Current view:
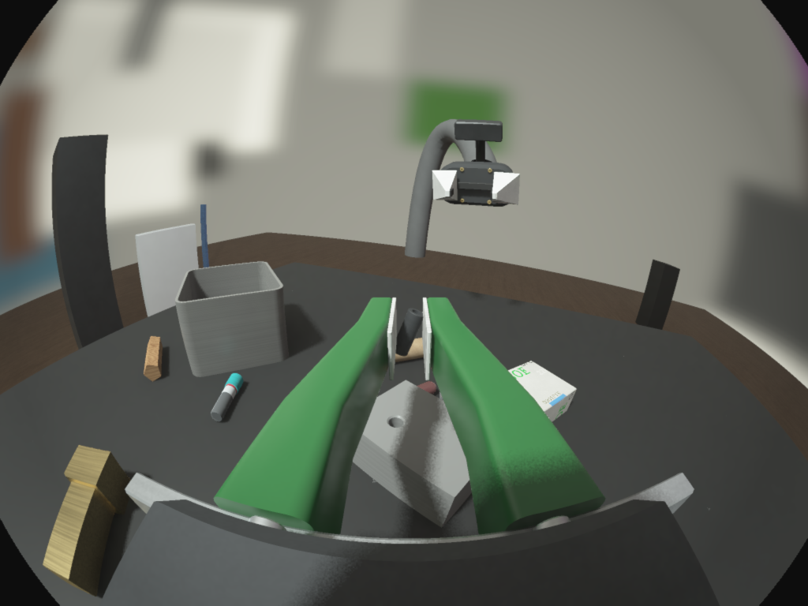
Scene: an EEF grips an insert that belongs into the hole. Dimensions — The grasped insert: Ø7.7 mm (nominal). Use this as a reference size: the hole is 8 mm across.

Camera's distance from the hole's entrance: 15.8 cm
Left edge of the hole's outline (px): [388, 420]
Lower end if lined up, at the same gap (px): [402, 352]
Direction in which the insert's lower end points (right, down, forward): [-0.37, 0.88, 0.28]
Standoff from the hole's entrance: 43.6 mm
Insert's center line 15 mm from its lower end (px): [412, 322]
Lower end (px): [399, 351]
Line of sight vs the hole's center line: 46°
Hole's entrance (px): [396, 421]
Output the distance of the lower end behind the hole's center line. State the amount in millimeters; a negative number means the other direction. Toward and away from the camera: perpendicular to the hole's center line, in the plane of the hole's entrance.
0.5
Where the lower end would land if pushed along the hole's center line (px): [393, 420]
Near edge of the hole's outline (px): [395, 426]
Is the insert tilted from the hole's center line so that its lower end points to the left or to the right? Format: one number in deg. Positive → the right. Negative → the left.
-17
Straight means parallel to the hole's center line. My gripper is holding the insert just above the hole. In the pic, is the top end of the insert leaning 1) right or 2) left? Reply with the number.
1
